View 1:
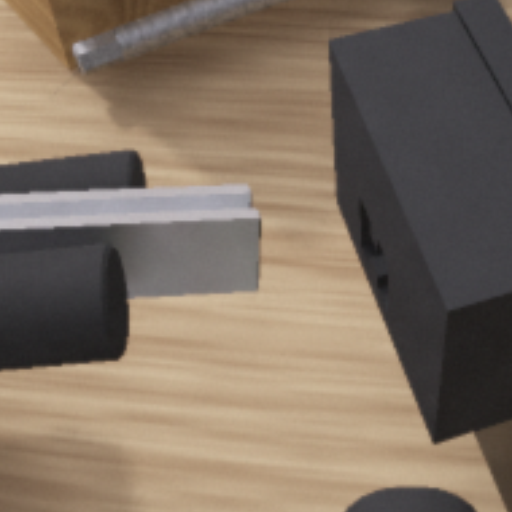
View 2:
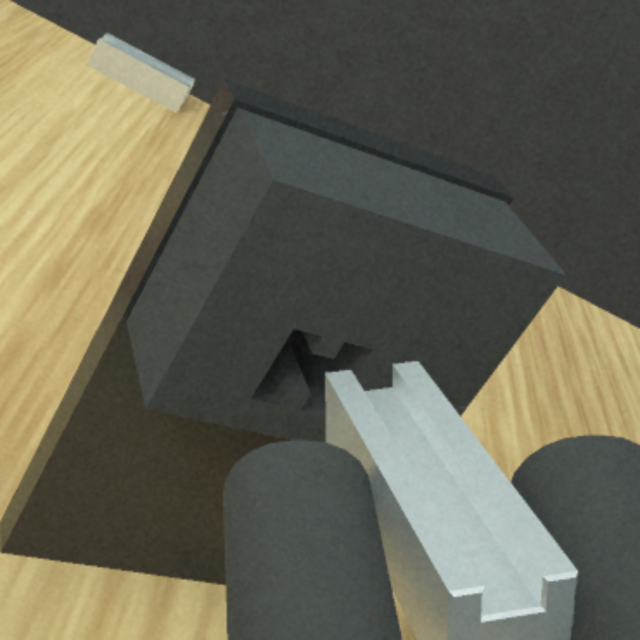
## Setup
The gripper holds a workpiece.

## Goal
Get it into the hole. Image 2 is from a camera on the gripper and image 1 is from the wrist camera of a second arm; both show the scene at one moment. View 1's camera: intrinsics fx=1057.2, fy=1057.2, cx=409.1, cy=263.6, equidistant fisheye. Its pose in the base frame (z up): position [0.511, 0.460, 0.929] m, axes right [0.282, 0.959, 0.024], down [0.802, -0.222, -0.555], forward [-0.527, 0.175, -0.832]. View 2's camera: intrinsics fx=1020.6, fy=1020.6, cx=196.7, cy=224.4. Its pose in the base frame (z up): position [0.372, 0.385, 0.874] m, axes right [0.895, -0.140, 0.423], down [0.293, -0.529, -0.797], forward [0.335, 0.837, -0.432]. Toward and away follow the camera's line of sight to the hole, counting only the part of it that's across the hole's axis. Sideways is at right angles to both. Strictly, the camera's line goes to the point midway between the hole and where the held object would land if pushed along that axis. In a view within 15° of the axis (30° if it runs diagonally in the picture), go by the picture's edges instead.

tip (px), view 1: x=254, y=237
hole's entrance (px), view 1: x=373, y=255
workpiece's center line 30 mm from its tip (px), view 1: x=19, y=248
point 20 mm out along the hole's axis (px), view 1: x=231, y=295
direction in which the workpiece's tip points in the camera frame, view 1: [0.95, -0.05, 0.29]
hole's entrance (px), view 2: x=311, y=374
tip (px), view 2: x=370, y=407
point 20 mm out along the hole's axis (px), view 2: x=363, y=494
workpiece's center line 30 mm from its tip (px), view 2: x=484, y=593
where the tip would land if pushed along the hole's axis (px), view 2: x=328, y=319
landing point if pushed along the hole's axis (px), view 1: x=368, y=205

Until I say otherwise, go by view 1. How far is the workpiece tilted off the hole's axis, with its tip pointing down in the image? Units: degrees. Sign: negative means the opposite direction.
+13

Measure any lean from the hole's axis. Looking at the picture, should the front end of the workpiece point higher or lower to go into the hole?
higher

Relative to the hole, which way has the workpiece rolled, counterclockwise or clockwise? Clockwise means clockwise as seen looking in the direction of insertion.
counterclockwise

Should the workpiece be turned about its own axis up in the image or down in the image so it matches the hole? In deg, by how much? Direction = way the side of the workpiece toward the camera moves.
down, 27°

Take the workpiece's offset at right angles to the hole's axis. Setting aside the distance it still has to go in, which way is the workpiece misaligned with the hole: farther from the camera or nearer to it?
Nearer

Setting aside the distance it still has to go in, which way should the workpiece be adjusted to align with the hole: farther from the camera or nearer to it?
Farther

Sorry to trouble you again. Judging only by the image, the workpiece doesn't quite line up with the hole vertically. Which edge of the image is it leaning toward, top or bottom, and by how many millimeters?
Top, 6.5 mm

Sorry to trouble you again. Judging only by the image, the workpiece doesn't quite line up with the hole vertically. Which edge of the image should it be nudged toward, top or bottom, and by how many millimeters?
Bottom, 6.5 mm

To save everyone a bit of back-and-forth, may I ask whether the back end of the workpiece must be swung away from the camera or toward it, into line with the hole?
Away

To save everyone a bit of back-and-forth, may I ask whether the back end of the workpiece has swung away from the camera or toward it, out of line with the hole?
Toward
